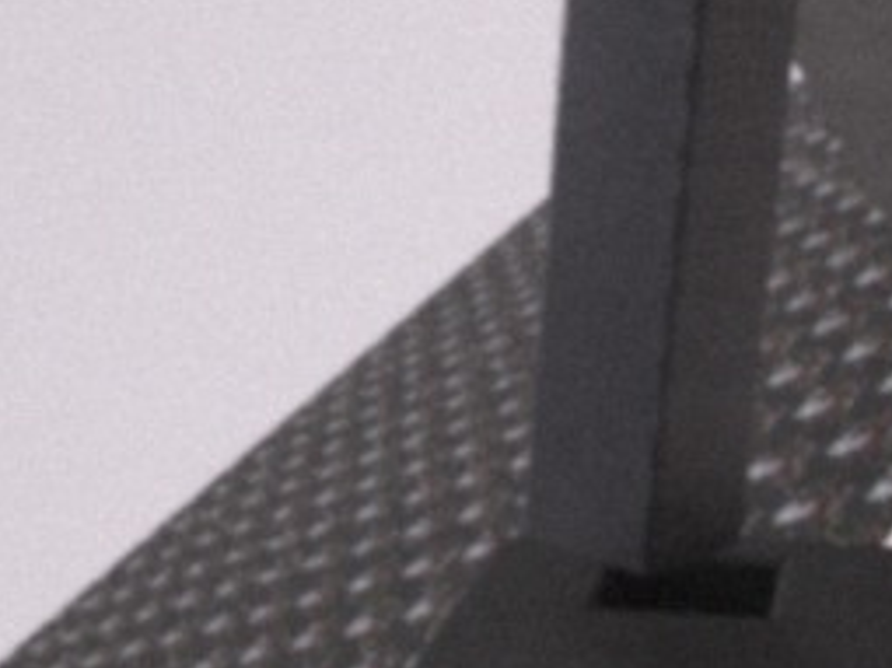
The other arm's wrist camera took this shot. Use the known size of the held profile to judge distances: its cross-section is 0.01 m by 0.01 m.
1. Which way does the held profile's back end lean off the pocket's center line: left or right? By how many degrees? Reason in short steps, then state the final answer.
Tip at (633, 537)
20 mm back along its center line: (663, 213)
If it were straight, that would be at (635, 211)
The difference has a component of 28.0 px right
At about 17.11 px/mm, that's 28.0 / 17.11 = 1.6 mm
Its back end leans asin(1.6 / 20) = 5° that way, so its tip points left
So: right, 5 degrees
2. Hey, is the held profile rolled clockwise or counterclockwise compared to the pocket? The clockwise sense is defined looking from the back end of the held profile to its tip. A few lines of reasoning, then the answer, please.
Across its tip, its midline runs from (570, 516) to (698, 559)
Matched to the pocket, that would run from (552, 526) to (714, 547)
So it's rolled about 29° clockwise
So: clockwise
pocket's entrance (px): (691, 582)
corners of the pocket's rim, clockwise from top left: (620, 551), (782, 560), (769, 615), (592, 606)
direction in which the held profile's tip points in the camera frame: [-0.10, 0.96, 0.25]
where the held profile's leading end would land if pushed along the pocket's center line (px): (633, 584)
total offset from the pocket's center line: 3.6 mm
